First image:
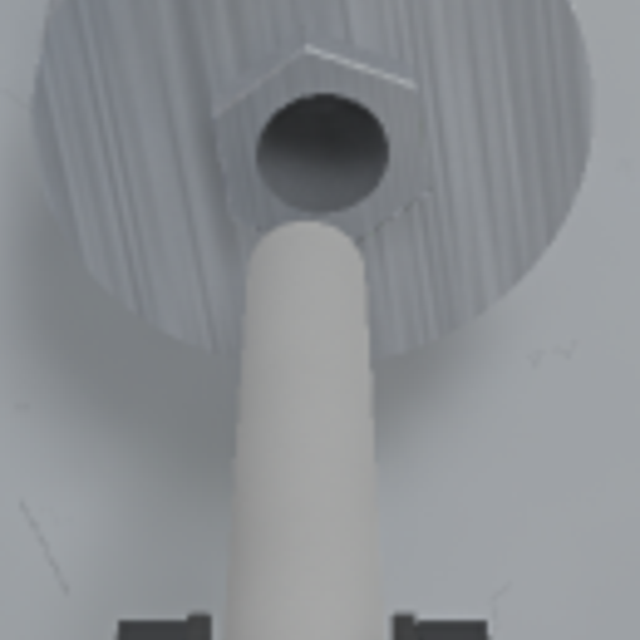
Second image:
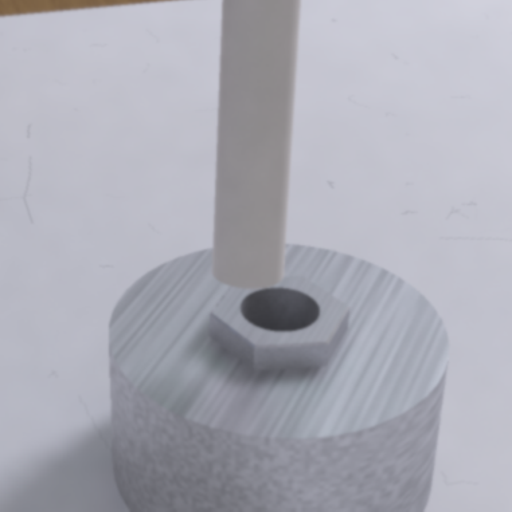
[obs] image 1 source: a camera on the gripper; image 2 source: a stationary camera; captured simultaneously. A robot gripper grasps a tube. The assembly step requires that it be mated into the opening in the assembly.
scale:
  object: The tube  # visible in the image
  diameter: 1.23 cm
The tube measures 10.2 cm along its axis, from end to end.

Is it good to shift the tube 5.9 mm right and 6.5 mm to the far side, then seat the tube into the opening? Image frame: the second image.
Not yet. Tilt the tube's back end 6° to the near side, pivoting on its leading end. Then make that move, and guide it straight in.
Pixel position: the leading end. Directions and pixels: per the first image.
(306, 275)
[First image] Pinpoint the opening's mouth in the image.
(322, 154)
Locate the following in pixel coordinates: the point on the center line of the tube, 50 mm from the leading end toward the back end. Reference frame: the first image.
(304, 511)
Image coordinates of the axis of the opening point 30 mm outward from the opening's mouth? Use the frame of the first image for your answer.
(336, 292)
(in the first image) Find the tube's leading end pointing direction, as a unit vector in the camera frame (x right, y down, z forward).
[0.02, -0.38, 0.92]
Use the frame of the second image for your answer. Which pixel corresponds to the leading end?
(247, 272)
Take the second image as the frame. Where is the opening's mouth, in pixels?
(280, 309)
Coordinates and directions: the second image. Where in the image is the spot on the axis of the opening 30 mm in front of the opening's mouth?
(287, 160)
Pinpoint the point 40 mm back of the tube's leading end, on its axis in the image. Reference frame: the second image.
(259, 46)
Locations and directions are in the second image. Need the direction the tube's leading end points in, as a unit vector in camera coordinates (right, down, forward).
[-0.01, 0.93, 0.37]
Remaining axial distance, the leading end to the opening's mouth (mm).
11.4 mm
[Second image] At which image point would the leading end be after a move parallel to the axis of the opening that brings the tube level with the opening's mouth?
(245, 327)
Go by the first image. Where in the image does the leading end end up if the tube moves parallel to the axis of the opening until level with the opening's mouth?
(302, 224)
